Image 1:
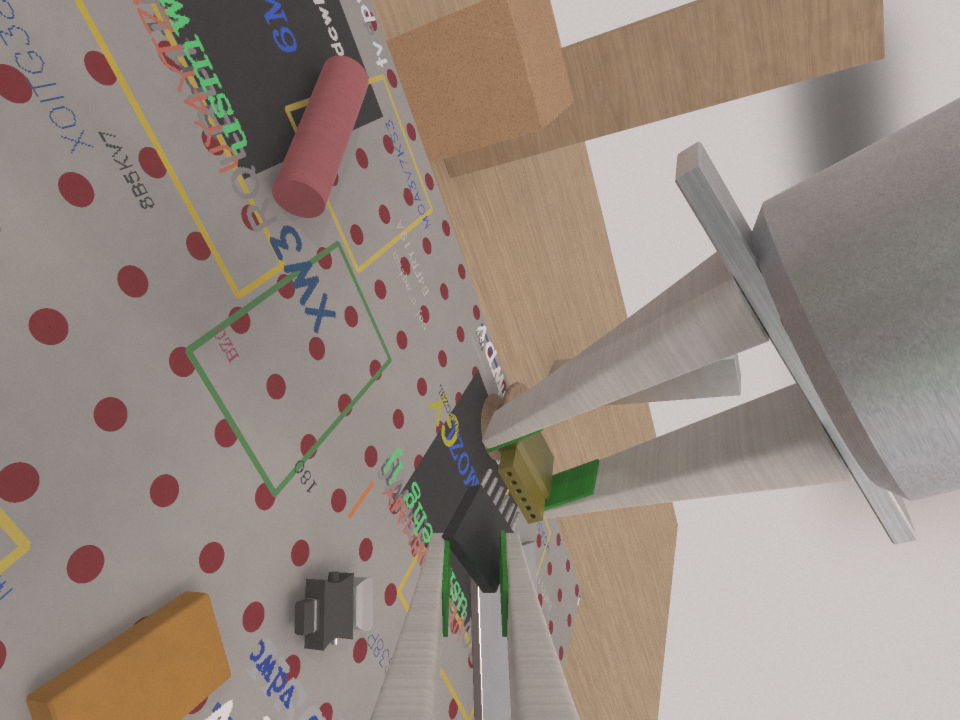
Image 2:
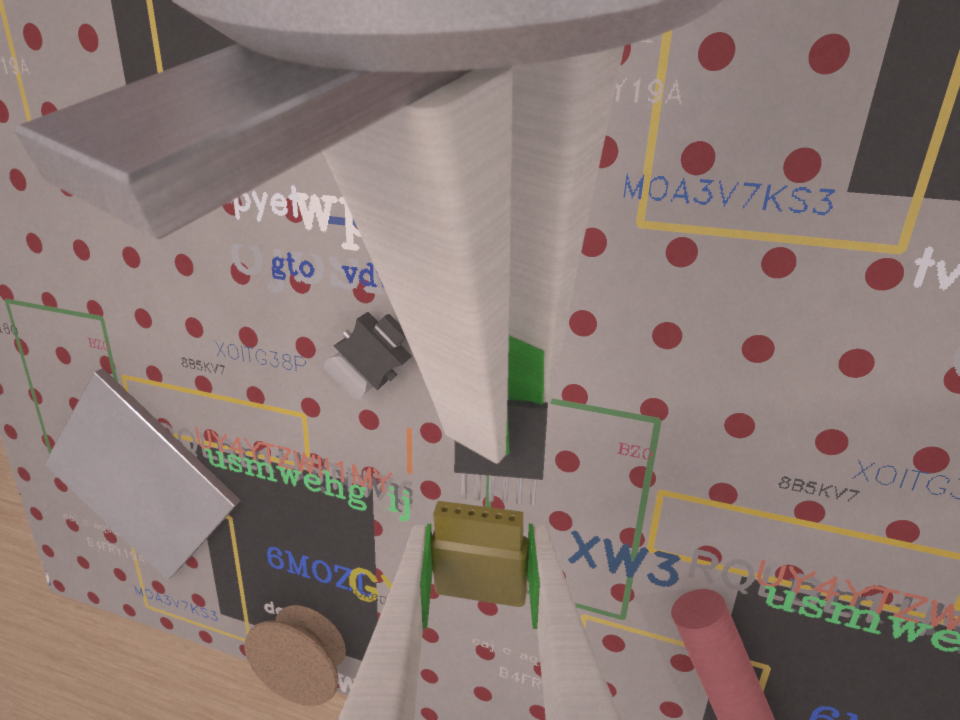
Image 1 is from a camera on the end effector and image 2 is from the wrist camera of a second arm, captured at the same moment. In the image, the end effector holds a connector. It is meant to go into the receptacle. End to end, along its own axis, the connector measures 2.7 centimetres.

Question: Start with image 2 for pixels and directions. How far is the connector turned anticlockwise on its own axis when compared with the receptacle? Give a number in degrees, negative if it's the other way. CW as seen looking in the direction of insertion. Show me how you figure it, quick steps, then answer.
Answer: Across its leading end, its midline runs from (462, 497) to (534, 503)
Matched to the receptacle, that would run from (462, 496) to (534, 505)
So it's rolled about 4° anticlockwise
Answer: 4
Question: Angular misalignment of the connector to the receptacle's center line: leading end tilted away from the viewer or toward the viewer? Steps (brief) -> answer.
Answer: Leading end at (497, 500)
10 mm back along its center line: (499, 466)
If it were straight, that would be at (497, 471)
The difference has a component of 6.8 px away from the viewer
At about 2.83 px/mm, that's 6.8 / 2.83 = 2.4 mm
Its tail end leans asin(2.4 / 10) = 14° that way, so its leading end points toward the viewer
Answer: toward
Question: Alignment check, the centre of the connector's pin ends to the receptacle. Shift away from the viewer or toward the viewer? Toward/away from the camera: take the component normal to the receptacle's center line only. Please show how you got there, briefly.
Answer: Image 2: leading end at (497, 500), receptacle at (478, 513)
Image 1: leading end at (504, 492), receptacle at (520, 495)
Let g be the gap along the axis, d the offset away from image 2's camera, and s the offset to the right in image 2
s ≈ 5.1 mm
In image 2 it looks 2.9 mm out along the axis: 0.68 g + 0.74 d - 0.02 s = 2.9
In image 1 it looks -4.9 mm across the axis (right is positive): -0.73 d - 0.68 s = -4.9
Solving: g = 2.3 mm, d = 2.0 mm
Answer: toward
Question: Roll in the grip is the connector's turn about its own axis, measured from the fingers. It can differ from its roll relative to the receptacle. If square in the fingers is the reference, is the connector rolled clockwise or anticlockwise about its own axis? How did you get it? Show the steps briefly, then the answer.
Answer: Across its leading end, its midline runs from (462, 497) to (534, 503)
Square in the fingers, that would run from (470, 487) to (527, 514)
So it's rolled about 33° anticlockwise
Answer: anticlockwise
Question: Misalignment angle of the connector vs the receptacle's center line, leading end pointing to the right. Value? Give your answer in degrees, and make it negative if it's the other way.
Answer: -3
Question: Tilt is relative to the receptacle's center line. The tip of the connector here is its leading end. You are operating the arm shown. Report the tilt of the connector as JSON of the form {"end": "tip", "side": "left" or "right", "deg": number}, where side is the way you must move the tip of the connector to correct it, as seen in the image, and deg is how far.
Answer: {"end": "tip", "side": "right", "deg": 3}
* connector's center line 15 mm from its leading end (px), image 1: (485, 530)
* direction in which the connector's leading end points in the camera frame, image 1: [0.38, -0.56, 0.74]
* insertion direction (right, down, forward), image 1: [0.17, -0.50, 0.85]
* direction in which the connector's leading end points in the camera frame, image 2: [-0.02, 0.94, 0.34]
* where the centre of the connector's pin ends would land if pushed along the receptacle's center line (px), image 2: (498, 507)
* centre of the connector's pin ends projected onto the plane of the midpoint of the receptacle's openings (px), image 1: (505, 487)
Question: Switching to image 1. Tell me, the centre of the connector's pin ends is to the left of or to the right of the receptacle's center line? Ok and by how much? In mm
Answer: 5.0 mm left
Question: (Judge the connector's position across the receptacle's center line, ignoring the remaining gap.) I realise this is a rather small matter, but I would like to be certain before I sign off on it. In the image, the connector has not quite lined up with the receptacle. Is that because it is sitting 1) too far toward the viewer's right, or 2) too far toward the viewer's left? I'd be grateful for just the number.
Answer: 2
